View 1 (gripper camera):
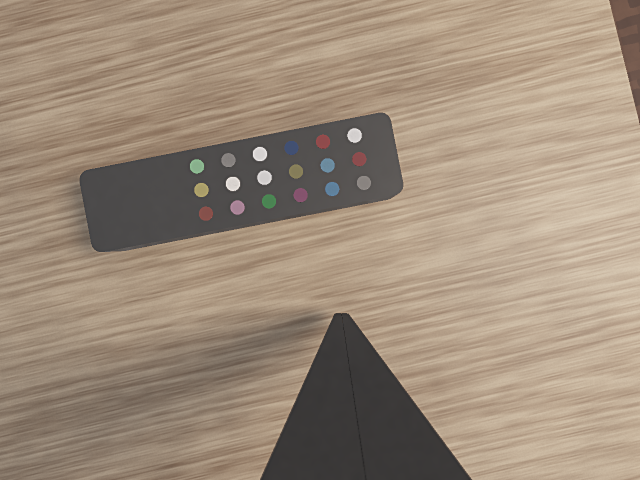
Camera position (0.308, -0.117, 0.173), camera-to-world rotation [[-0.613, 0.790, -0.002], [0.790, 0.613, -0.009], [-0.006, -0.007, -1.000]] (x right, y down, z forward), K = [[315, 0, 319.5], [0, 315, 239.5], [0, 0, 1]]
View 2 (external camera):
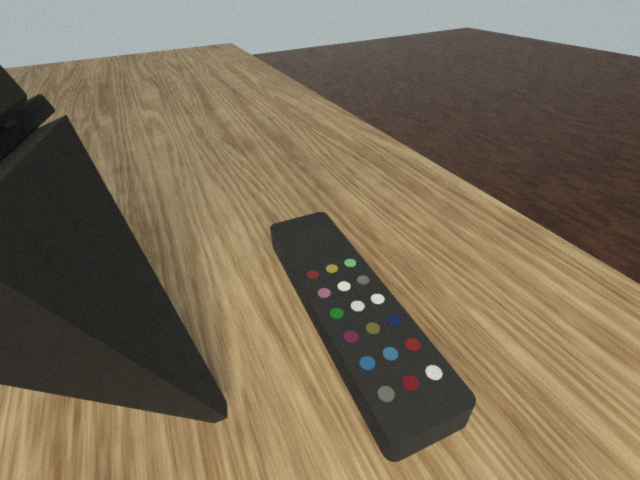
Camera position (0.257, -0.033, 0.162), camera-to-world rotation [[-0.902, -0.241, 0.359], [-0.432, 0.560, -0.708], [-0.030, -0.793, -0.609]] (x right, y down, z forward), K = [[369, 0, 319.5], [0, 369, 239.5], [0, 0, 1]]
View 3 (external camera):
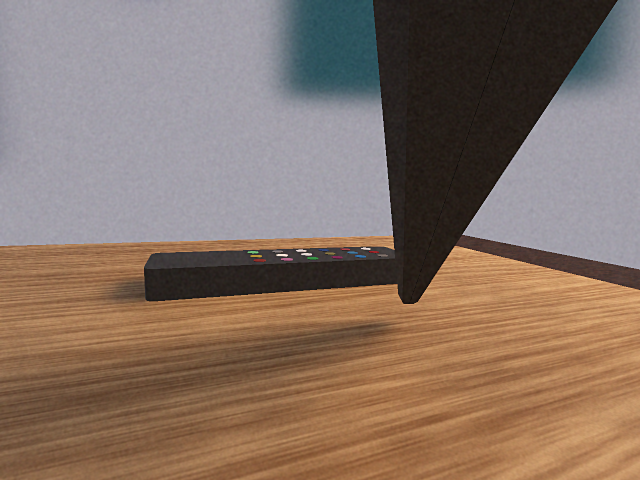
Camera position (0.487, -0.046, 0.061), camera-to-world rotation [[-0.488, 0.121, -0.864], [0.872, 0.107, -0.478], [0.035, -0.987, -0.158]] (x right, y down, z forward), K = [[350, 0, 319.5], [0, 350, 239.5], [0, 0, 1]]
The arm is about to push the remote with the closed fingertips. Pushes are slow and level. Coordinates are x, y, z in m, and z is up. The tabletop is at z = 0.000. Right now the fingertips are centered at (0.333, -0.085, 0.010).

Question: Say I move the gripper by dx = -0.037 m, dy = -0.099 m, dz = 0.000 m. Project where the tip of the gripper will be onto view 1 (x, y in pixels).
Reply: (234, 144)

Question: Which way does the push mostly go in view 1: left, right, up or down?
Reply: up

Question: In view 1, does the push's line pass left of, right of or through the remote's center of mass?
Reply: Right of it

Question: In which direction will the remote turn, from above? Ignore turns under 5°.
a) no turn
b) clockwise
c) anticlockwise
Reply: c

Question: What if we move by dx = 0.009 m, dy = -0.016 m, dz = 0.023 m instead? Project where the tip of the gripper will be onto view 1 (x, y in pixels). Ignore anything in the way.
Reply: (304, 321)
